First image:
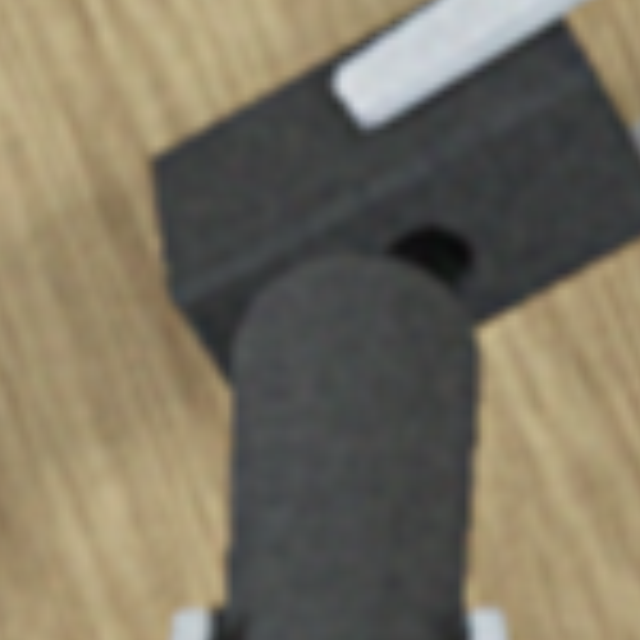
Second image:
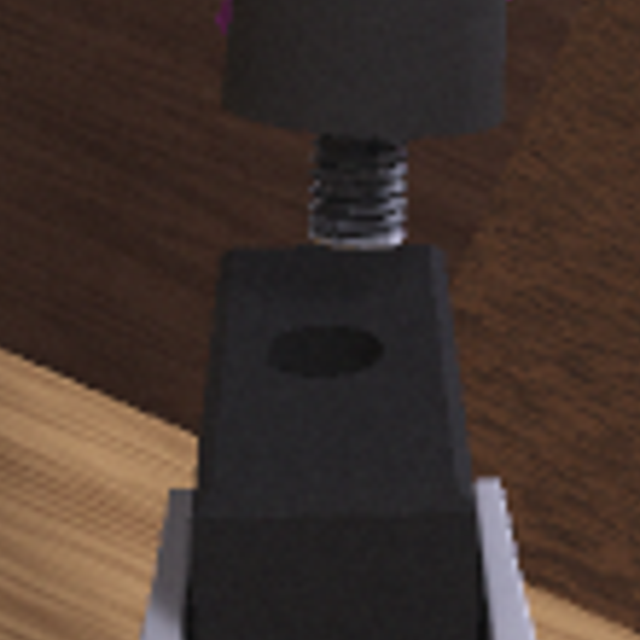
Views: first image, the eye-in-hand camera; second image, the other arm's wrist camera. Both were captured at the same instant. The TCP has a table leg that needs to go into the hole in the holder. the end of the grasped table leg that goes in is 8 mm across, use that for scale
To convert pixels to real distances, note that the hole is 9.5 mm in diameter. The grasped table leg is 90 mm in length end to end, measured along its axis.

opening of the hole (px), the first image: (428, 270)
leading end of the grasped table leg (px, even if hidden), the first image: (360, 314)
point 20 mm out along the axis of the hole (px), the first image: (462, 368)
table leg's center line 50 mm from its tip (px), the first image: (344, 617)
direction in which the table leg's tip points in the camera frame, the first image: [0.02, -0.36, 0.93]
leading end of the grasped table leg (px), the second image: (355, 238)
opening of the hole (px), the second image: (323, 350)
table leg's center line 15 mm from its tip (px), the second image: (365, 53)
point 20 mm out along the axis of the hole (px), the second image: (318, 106)
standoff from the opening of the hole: 6.4 mm
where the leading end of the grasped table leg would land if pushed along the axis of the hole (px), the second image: (356, 313)
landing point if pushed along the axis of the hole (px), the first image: (352, 284)

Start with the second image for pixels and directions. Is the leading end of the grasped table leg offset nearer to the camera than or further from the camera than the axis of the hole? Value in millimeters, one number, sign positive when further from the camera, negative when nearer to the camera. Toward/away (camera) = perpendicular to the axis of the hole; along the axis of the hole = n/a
7.0

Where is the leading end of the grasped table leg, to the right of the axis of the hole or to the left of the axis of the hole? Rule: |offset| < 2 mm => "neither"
right

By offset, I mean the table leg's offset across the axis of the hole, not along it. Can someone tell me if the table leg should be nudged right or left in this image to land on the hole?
It should be nudged left.

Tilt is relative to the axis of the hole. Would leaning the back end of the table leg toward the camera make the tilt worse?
No

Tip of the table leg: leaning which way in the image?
Left

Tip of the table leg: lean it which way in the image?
Right

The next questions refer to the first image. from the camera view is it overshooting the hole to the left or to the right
to the left

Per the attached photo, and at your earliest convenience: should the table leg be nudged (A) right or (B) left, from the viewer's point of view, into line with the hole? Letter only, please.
A
